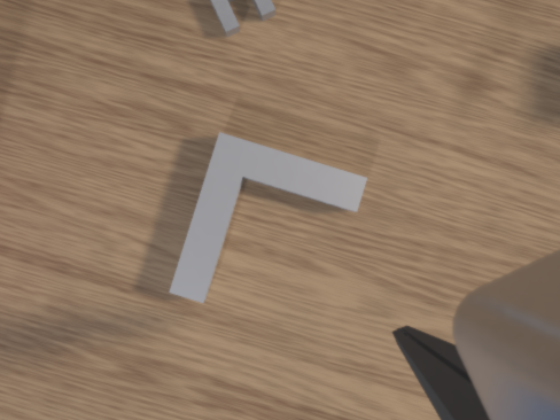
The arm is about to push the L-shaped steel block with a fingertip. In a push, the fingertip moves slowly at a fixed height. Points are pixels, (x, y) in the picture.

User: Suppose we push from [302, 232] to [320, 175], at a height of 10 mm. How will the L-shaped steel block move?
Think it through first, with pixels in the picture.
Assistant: In the picture, it goes mostly up.
The center of mass is at [250, 200].
The push's line passes right of the center of mass.
Pushing up, right of the center of mass, turns it counterclockwise.
Answer: It slides, and turns counterclockwise by about 15° (seen from above).
